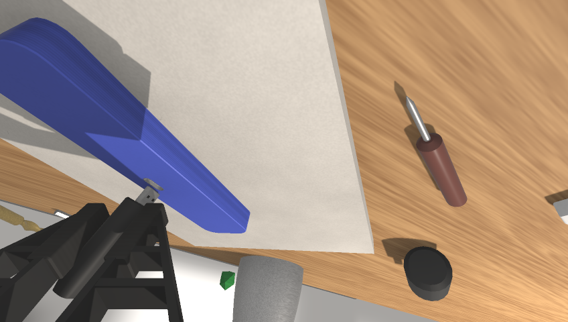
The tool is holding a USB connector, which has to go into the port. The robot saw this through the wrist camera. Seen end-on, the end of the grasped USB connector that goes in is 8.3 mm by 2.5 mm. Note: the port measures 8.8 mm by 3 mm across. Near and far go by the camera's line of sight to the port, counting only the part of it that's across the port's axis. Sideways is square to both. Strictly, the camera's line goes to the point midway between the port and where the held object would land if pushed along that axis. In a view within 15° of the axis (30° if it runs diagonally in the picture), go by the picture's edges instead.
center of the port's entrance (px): [153, 184]
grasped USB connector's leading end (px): [154, 190]
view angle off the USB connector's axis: 86 deg
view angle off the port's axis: 68 deg
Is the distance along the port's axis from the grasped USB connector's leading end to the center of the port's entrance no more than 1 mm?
yes
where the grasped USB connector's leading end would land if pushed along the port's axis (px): [154, 188]
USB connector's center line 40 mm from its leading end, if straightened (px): [96, 302]
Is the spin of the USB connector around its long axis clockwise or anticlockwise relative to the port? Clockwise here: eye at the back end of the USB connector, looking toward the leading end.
clockwise
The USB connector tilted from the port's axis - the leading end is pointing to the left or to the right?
right
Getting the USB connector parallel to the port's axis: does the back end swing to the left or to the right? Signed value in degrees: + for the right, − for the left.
12
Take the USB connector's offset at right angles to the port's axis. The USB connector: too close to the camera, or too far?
Too far
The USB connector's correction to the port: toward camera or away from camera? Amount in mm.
Toward camera, 3.6 mm.
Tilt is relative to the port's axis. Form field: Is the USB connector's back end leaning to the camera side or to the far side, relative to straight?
The back end leans 16° to the far side.
